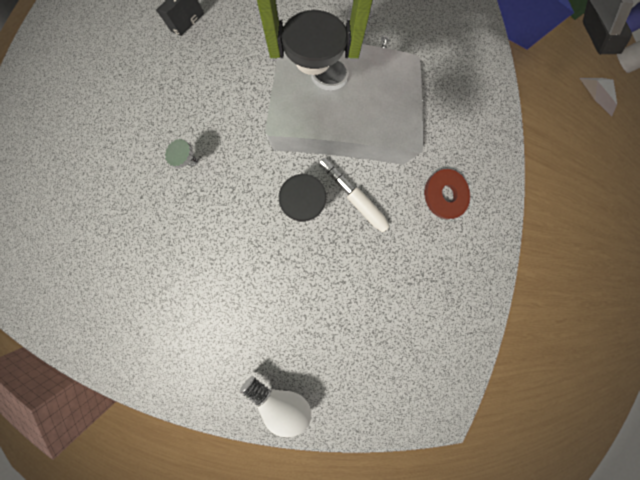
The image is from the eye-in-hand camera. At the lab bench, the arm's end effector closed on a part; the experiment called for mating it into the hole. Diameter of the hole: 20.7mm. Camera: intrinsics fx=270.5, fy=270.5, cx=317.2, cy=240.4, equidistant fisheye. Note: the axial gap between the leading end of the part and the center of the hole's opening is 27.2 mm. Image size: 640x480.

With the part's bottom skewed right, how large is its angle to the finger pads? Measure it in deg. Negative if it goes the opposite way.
-2
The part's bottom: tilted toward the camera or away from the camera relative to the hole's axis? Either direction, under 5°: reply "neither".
away
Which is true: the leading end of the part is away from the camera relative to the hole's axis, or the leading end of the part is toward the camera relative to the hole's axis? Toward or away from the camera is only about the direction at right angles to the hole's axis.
toward
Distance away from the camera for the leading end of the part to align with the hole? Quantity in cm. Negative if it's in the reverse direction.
1.16
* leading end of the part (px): (312, 59)
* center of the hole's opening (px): (330, 71)
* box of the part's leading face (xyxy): [295, 45, 330, 74]
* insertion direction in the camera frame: [-0.03, -0.04, 1.00]
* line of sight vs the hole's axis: 34°
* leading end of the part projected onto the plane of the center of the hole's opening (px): (312, 84)
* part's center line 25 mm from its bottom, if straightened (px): (313, 28)
